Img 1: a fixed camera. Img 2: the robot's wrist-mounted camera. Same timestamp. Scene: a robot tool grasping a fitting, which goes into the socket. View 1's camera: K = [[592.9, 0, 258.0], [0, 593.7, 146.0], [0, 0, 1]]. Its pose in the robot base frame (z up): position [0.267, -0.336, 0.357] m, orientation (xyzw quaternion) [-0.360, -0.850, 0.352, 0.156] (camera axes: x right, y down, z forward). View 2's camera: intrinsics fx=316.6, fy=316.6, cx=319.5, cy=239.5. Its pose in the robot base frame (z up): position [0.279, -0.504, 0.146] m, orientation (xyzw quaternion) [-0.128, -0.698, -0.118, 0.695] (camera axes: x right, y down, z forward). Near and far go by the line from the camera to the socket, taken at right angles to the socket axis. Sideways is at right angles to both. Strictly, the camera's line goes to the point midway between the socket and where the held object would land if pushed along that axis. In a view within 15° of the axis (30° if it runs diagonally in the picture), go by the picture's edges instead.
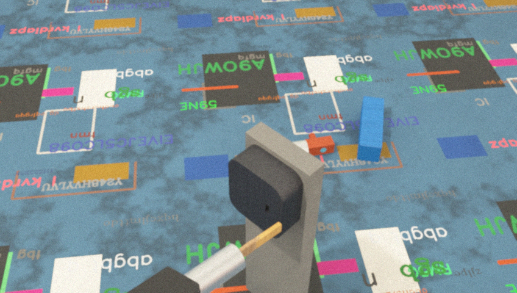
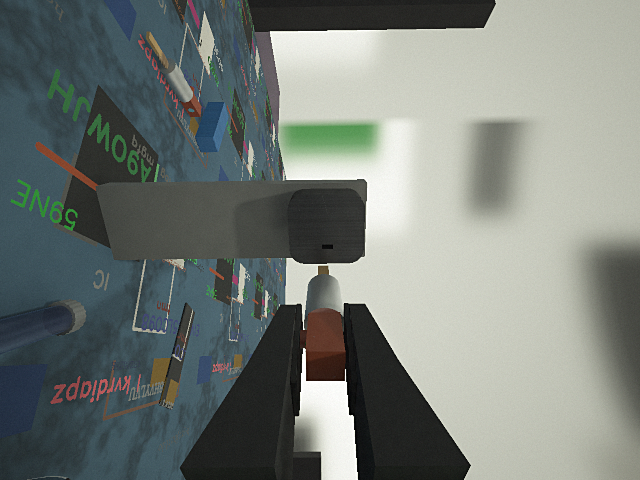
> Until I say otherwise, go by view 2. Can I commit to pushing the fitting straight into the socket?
Not yet. Swing the fitting's tail end 6° away from the camera, pivoting on its tip. Move the fitting 2.4 mm right and 9.8 mm toward the camera. Then push it straight in.
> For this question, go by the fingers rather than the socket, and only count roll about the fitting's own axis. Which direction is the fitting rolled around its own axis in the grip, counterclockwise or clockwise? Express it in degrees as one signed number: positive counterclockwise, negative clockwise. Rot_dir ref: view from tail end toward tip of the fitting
0
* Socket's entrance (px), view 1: (267, 208)
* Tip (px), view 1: (280, 226)
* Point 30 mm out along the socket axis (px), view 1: (218, 247)
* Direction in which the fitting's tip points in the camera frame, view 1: [0.76, -0.45, 0.47]
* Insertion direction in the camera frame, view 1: [0.69, -0.50, 0.52]
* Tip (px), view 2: (323, 267)
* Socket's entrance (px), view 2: (327, 246)
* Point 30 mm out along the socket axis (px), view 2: (329, 275)
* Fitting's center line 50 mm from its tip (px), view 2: (324, 318)
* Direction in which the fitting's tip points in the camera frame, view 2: [0.00, -0.25, 0.97]
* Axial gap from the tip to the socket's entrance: 2.0 mm
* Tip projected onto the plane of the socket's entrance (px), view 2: (323, 265)
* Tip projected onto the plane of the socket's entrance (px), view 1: (283, 223)
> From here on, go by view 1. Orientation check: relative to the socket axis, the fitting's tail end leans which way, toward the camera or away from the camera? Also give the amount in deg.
Away, 3°
